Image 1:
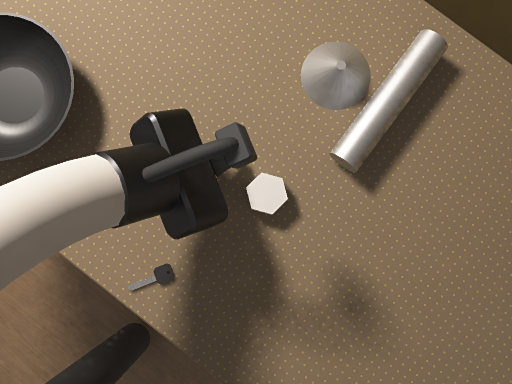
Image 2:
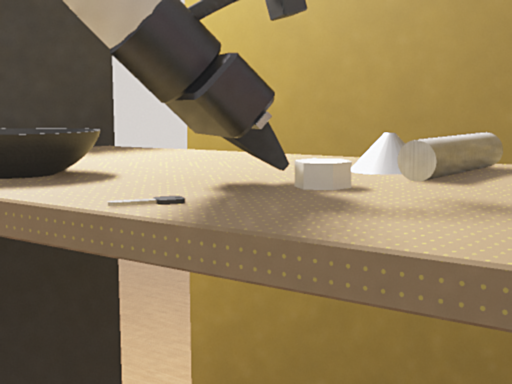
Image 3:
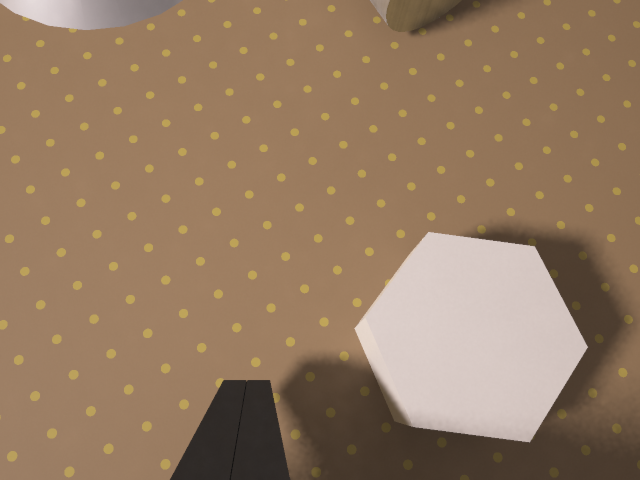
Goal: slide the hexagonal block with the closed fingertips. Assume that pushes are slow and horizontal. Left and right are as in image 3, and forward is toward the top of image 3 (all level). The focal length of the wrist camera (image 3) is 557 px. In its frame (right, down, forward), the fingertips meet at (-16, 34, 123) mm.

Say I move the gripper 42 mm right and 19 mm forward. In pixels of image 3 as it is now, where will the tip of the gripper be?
(432, 305)

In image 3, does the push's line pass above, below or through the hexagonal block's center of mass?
Above it

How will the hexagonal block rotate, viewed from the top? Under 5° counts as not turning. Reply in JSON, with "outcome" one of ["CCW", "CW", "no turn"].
{"outcome": "CW"}
